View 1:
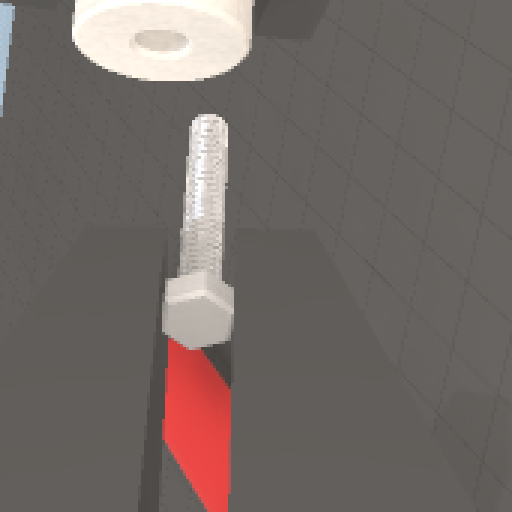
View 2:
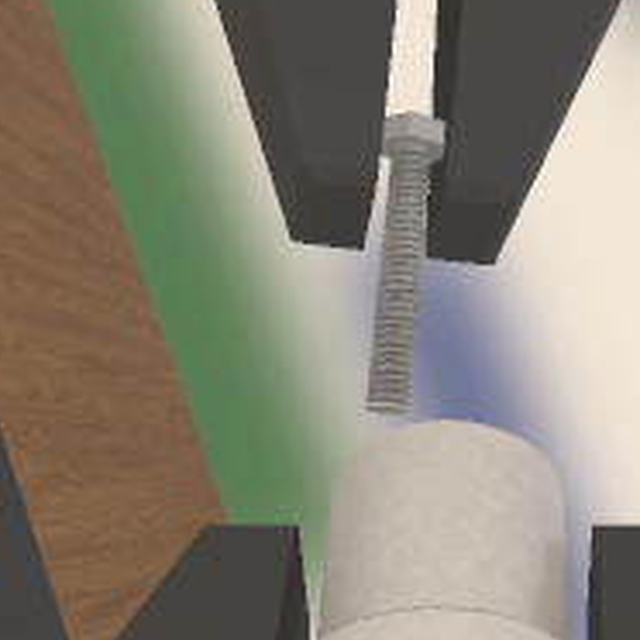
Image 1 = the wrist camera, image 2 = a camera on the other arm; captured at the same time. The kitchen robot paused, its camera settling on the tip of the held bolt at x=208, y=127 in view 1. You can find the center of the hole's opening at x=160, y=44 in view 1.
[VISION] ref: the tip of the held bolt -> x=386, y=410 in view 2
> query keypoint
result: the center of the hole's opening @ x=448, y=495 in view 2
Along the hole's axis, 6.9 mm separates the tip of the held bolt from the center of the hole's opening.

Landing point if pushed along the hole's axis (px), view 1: x=213, y=49
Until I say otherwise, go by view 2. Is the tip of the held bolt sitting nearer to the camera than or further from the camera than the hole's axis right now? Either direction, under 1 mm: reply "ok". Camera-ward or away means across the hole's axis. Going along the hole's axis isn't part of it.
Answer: ok
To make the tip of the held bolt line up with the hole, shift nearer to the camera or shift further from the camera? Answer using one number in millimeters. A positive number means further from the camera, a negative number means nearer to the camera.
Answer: 0
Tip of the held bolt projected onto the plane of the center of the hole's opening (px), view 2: x=380, y=491
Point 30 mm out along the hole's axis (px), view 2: x=457, y=197
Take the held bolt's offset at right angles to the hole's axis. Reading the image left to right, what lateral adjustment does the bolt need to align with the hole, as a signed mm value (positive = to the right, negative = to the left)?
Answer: +4 mm
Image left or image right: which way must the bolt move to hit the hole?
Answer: Image right
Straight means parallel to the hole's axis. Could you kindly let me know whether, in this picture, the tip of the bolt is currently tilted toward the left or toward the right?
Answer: The tip is tilted toward the left.
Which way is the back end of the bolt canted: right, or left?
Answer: It's canted right.
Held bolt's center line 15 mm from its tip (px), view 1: x=200, y=259
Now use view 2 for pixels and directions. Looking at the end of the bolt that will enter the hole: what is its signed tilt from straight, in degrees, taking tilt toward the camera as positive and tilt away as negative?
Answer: -30°
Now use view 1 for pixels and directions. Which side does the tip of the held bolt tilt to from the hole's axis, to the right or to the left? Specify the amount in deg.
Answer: 1 degree right
